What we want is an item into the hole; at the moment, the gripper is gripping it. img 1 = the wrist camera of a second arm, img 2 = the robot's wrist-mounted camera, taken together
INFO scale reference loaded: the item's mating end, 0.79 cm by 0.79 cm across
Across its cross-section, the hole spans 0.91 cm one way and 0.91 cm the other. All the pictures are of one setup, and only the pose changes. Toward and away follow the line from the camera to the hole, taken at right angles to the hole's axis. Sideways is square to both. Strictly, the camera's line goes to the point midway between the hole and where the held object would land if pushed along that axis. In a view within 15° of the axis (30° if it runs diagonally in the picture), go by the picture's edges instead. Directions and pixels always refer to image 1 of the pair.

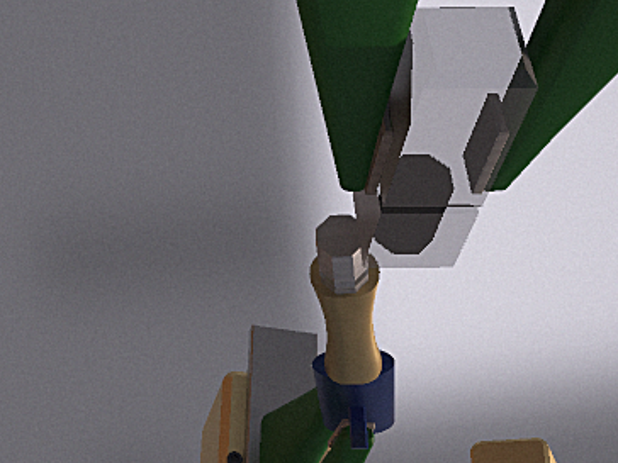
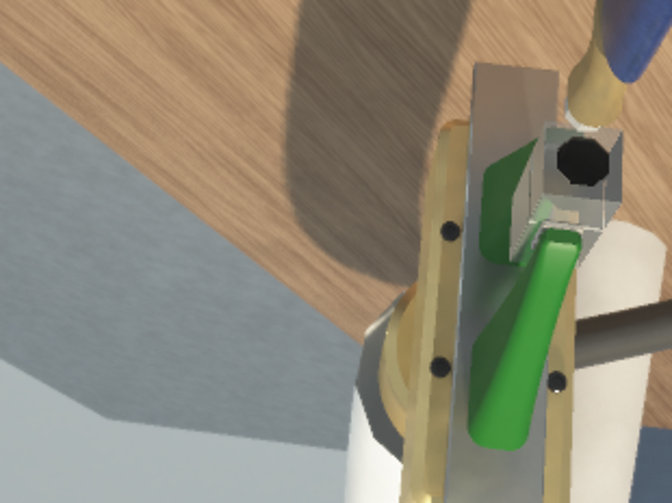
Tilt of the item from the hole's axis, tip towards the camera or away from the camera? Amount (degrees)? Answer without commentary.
9° towards
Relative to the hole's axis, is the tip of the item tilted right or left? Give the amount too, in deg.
9° left
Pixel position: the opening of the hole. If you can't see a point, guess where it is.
(401, 230)

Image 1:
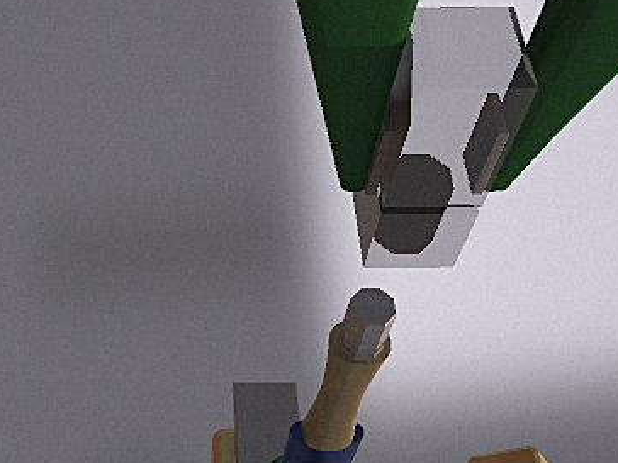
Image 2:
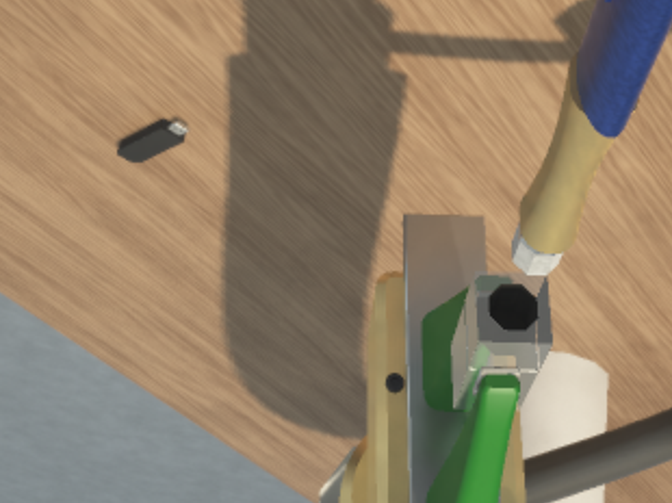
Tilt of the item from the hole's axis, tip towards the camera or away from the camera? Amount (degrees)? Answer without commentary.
0°
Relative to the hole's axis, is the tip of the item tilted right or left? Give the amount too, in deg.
0°
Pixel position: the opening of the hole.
(401, 230)

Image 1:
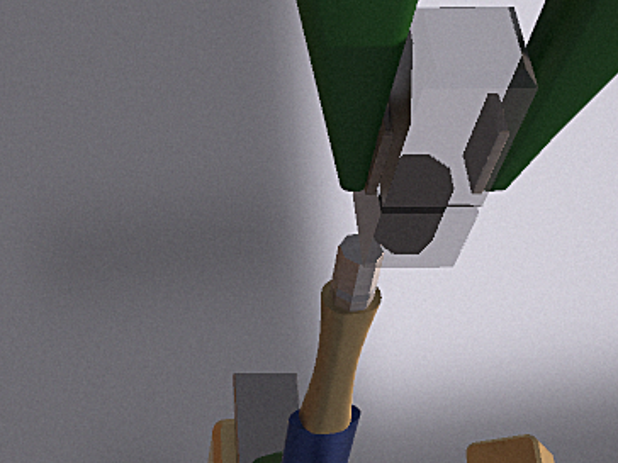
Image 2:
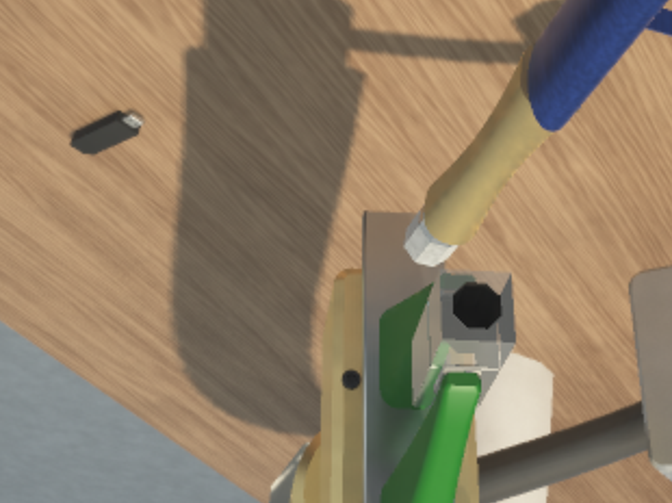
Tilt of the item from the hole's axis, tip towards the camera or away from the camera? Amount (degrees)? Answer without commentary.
8° away
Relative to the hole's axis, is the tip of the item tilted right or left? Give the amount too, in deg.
4° left
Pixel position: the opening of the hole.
(401, 230)
